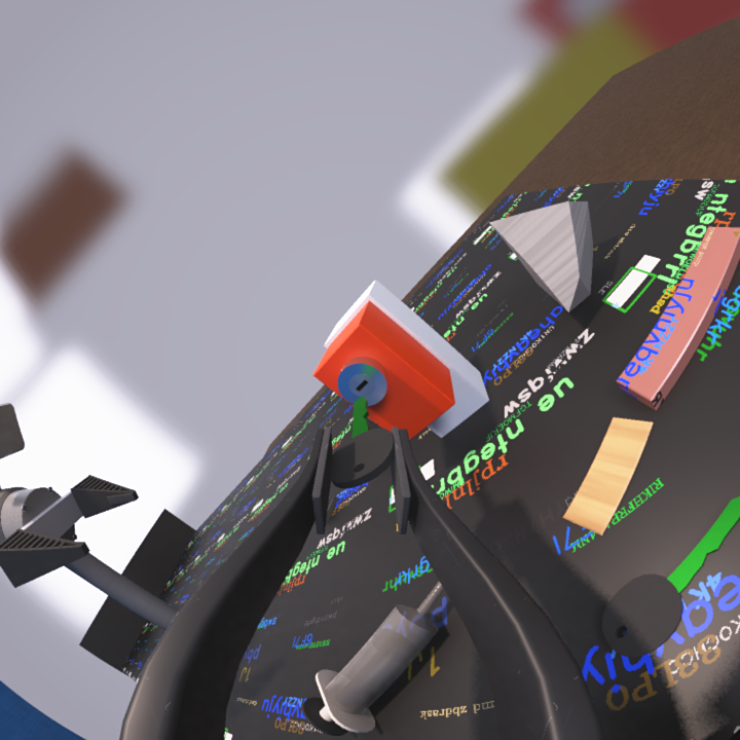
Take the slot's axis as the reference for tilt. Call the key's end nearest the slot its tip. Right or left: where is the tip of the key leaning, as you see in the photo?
left
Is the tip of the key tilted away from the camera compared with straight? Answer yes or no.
yes
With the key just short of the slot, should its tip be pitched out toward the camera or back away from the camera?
Out toward the camera
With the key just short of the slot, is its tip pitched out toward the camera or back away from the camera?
Back away from the camera
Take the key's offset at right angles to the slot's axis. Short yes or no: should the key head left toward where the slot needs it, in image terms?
Yes
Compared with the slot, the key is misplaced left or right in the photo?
Right
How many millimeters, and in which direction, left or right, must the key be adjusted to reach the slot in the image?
1.4 mm, left
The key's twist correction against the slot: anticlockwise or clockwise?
The twist correction is anticlockwise.
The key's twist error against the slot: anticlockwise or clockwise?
The twist error is clockwise.
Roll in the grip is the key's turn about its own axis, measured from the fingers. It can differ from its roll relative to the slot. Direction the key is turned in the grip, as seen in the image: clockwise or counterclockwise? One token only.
counterclockwise
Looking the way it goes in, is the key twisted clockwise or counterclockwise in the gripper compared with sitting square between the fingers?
It's twisted counterclockwise in the gripper.
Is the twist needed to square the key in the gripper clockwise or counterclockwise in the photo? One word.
clockwise
